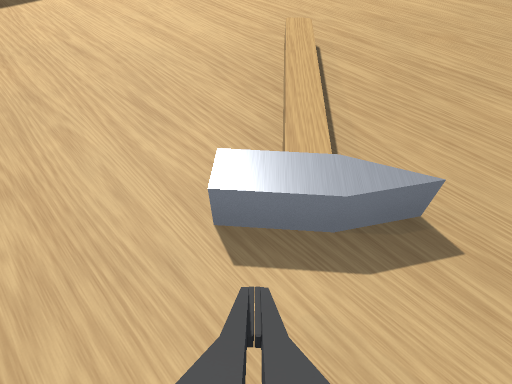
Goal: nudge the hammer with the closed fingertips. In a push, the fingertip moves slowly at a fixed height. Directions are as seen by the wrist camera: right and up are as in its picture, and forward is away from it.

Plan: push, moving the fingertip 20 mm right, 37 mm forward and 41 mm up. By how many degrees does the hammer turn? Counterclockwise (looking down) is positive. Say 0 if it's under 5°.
0

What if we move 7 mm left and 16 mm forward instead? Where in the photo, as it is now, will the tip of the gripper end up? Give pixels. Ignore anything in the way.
(236, 278)

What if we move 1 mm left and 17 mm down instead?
(253, 338)

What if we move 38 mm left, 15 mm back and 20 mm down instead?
(130, 372)

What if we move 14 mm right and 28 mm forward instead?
(285, 271)

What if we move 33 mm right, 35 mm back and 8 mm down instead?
(391, 373)

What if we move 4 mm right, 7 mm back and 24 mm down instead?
(265, 369)
